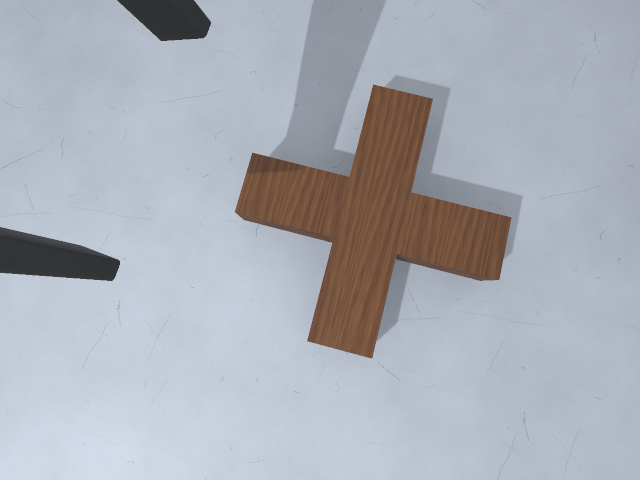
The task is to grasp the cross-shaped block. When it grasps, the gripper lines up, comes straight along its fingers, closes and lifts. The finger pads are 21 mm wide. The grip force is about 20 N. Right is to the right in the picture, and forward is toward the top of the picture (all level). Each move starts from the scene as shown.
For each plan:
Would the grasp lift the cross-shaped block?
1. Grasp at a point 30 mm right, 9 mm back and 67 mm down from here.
Yes
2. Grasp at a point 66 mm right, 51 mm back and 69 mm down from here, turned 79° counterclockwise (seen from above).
Yes
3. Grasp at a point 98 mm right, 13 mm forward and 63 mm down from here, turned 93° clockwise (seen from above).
Yes
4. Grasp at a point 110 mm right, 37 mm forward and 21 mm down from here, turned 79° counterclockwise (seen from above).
No
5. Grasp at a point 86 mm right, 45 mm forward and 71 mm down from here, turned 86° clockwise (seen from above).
Yes
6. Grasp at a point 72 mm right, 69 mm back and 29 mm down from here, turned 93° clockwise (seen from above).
No
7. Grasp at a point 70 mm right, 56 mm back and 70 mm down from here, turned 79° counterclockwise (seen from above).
Yes
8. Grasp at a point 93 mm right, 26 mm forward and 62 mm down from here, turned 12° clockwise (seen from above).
No
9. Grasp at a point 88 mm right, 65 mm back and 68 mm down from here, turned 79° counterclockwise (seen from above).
No
